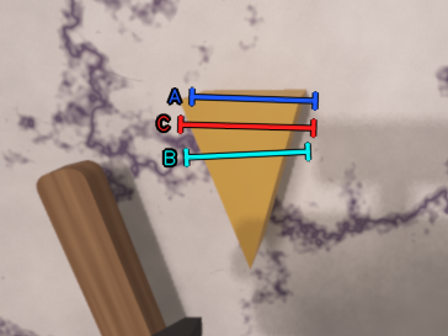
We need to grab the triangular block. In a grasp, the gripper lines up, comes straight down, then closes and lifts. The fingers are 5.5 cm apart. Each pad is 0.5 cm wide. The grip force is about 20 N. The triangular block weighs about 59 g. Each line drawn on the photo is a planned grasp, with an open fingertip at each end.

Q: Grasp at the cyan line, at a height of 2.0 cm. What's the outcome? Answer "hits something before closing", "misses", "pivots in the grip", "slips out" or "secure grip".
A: secure grip
